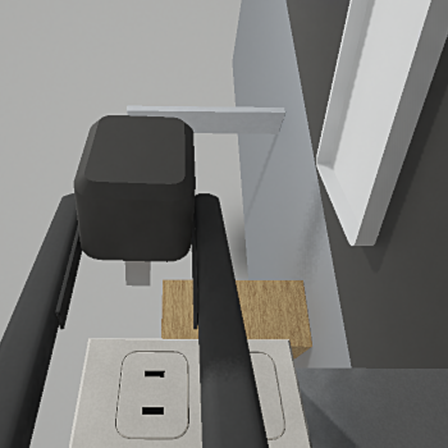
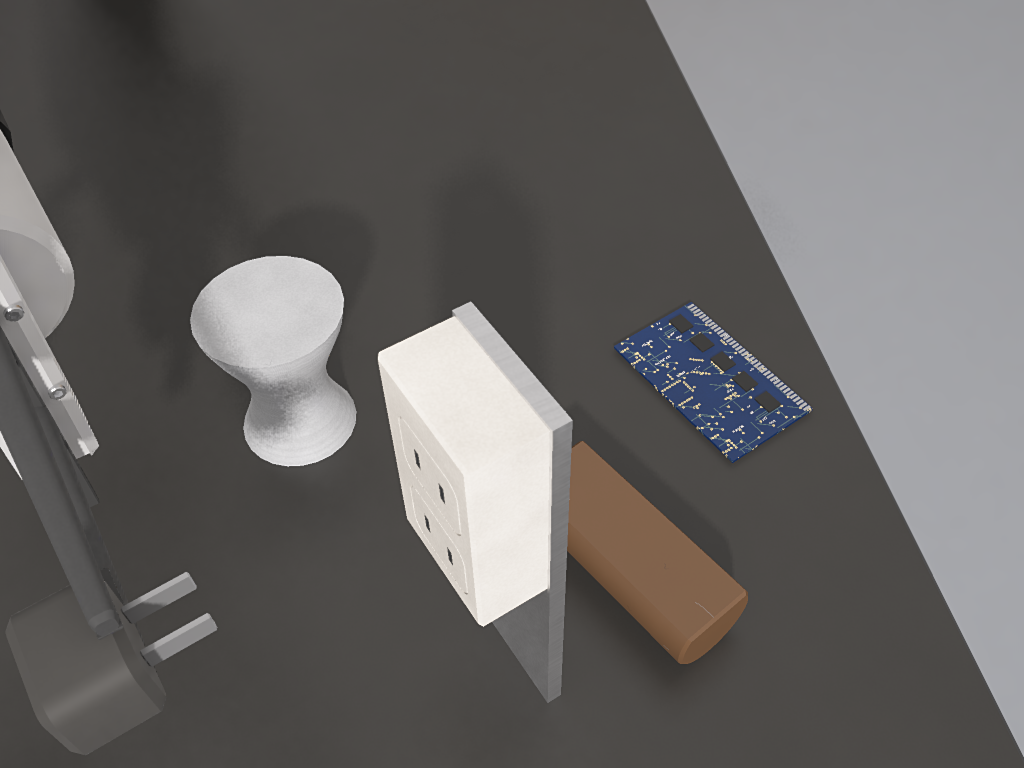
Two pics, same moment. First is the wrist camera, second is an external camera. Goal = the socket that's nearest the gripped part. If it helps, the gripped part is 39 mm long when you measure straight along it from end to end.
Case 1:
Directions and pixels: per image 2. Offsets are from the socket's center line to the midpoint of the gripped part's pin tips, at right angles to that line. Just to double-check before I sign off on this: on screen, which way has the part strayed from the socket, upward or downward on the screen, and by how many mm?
Downward, 1 mm

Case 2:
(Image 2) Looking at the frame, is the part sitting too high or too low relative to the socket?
Too low

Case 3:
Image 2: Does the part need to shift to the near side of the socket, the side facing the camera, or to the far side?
far

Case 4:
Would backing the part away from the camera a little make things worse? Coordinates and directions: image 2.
No

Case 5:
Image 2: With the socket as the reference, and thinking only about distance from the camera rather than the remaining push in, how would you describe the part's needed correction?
Further from the camera
